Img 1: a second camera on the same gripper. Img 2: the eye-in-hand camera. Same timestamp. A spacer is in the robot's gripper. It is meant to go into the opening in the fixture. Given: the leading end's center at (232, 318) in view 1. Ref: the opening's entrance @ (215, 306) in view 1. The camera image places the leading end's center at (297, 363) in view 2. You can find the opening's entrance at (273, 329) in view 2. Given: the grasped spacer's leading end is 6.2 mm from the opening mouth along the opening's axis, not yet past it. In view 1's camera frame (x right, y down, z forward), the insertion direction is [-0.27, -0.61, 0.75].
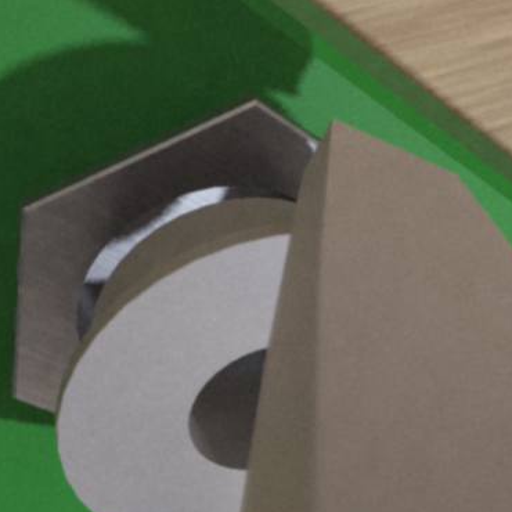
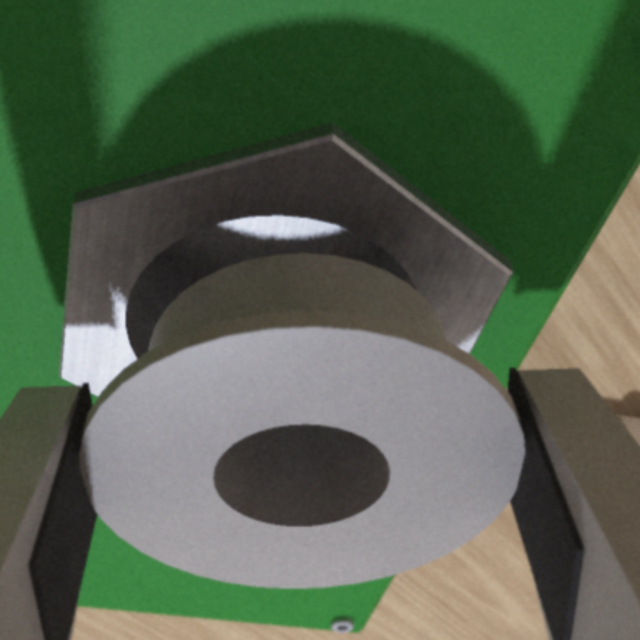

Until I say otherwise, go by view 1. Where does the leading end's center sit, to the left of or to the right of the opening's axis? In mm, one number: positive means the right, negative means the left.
1.3
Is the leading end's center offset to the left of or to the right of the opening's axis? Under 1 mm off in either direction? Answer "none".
Right
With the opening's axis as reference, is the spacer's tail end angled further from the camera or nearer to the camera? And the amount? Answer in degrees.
0 degrees
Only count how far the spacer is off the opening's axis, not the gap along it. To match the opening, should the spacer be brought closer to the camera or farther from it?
Farther
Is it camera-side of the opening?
Yes.
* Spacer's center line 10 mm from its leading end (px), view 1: (255, 373)
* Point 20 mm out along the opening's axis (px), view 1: (260, 415)
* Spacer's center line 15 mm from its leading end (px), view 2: (301, 470)
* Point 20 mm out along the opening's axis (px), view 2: (274, 466)
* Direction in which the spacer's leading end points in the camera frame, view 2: [-0.01, -0.75, 0.66]
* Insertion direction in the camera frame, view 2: [0.00, -0.75, 0.66]
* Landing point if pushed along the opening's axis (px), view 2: (296, 324)
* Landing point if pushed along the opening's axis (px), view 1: (219, 288)
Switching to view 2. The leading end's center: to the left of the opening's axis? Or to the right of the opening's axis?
Right
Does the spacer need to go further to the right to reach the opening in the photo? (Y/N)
N
